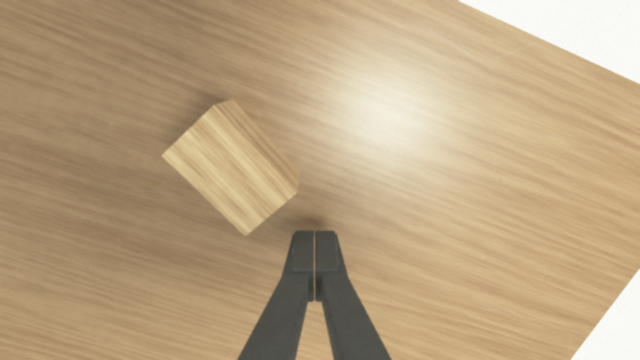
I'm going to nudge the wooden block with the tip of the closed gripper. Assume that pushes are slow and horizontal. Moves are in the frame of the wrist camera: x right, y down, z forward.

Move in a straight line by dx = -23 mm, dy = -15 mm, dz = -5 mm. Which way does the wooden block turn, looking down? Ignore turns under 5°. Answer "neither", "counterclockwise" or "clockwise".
clockwise
